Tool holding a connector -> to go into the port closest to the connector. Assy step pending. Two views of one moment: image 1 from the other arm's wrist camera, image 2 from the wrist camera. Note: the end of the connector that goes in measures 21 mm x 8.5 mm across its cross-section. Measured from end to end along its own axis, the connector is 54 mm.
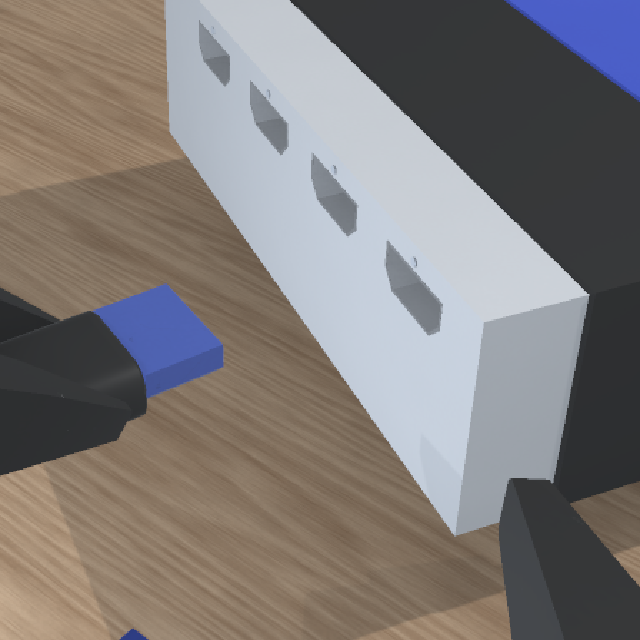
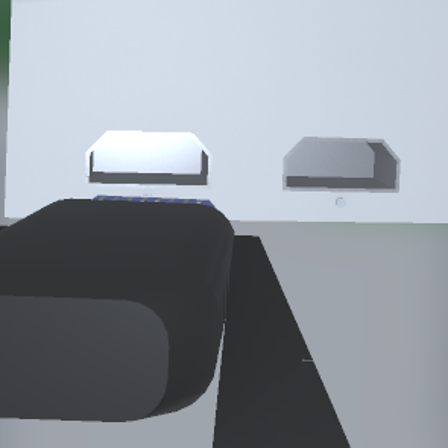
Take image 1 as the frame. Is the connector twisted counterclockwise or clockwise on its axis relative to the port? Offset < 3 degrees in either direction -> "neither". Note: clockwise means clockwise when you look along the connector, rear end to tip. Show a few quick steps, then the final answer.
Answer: Across its tip, its midline runs from (194, 312) to (196, 348)
Matched to the port, that would run from (194, 312) to (196, 348)
So it's rolled about 0°
Answer: neither

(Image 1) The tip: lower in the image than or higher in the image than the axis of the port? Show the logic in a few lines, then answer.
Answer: Tip at (195, 331), port at (411, 292)
Gap along the axis ≈ 45.2 mm
Pushed straight in, it lands at (414, 277)
Its miss has a component of 13.9 px up in the image
Scale that way ≈ 5.14 px/mm
Offset = 13.9 / 5.14 = 2.7 mm
Answer: higher

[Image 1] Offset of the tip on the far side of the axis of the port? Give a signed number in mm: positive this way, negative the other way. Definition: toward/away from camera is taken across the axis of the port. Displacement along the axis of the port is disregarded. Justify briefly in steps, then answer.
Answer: Tip at (195, 331), port at (411, 292)
Gap along the axis ≈ 45.2 mm
Pushed straight in, it lands at (414, 277)
Its miss has a component of 6.0 px toward the camera
Scale that way ≈ 2.15 px/mm
Offset = 6.0 / 2.15 = 2.8 mm
Answer: -2.8

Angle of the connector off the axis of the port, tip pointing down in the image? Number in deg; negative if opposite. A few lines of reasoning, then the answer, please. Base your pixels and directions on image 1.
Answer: Tip at (195, 331)
20 mm back along its center line: (97, 369)
If it were straight, that would be at (90, 356)
The difference has a component of 13.6 px down in the image
At about 5.64 px/mm, that's 13.6 / 5.64 = 2.4 mm
Its rear end leans asin(2.4 / 20) = 7° that way, so its tip points up in the image
Answer: -7

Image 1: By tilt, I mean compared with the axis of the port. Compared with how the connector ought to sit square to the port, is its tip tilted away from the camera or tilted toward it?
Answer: Away from the camera

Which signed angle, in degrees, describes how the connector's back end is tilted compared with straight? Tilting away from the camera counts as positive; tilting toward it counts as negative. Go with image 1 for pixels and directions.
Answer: -6°
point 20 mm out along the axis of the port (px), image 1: (319, 315)
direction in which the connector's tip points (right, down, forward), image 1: [0.86, -0.31, 0.41]
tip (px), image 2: (152, 229)
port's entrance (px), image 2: (149, 160)
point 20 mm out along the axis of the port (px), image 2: (152, 174)
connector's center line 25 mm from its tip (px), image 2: (119, 269)
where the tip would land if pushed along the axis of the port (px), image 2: (146, 180)

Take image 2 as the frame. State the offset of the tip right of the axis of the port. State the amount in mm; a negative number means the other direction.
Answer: -0.5

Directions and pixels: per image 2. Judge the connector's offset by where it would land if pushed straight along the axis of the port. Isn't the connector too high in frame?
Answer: No

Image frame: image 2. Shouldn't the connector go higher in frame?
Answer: Yes
